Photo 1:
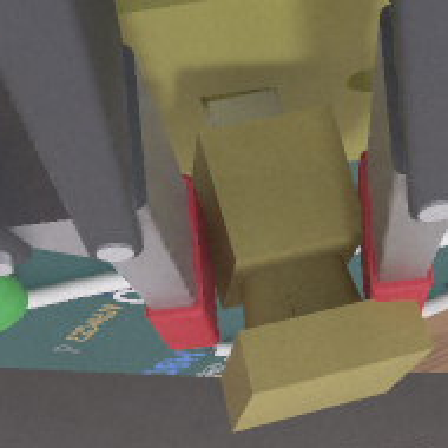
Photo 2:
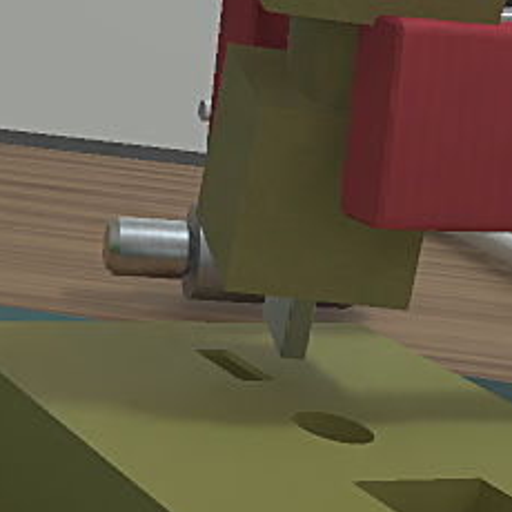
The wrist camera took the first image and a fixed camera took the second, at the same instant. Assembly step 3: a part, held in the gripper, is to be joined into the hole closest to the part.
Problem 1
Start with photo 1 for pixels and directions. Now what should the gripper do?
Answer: Tilt the part's tail end 11° left, pivoting on its tip. Twist it 14° counterclockwise, as seen from its tail end. Shift the part 5.7 mm farther from the camera. Then guide it straight in.

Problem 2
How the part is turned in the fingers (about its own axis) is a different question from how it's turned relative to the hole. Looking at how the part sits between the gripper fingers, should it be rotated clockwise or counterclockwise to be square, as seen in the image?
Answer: Counterclockwise

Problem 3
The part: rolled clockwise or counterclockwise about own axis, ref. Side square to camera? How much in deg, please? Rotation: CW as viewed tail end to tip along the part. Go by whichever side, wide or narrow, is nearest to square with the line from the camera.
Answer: 17° clockwise
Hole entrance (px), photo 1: (237, 99)
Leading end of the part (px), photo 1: (240, 100)
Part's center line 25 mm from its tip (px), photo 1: (281, 239)
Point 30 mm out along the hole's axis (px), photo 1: (253, 266)
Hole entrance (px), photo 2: (233, 364)
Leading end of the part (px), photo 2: (283, 336)
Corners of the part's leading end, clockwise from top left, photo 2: (262, 314), (285, 316), (304, 360), (280, 357)
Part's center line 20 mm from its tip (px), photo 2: (315, 174)
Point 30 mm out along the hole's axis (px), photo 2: (261, 105)
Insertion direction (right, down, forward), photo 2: [-0.11, 0.99, 0.00]
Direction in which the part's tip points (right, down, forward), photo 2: [-0.18, 0.97, 0.18]
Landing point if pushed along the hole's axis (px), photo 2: (279, 365)
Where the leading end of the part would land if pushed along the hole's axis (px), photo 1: (238, 80)

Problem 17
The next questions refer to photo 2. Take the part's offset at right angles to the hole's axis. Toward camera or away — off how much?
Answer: 1.9 mm away from the camera.
